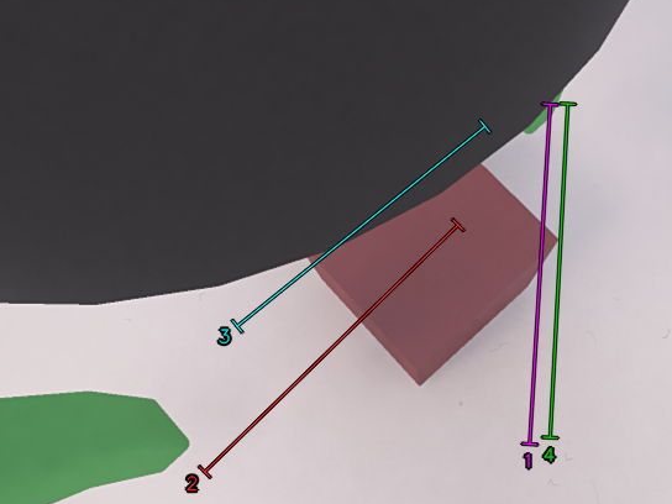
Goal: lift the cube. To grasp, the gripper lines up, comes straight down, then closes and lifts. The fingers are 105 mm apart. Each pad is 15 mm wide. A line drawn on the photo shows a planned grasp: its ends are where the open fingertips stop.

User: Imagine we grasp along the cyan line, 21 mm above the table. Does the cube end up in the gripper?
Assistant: Yes
